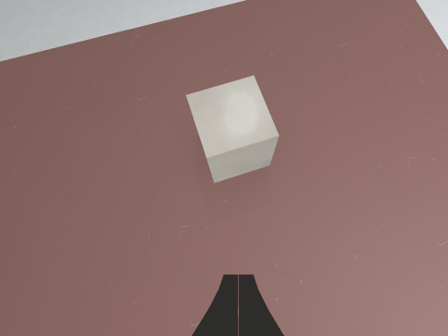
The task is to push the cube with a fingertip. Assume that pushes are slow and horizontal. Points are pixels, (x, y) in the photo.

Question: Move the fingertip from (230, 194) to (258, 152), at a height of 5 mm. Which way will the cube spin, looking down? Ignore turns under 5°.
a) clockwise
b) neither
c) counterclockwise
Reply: c
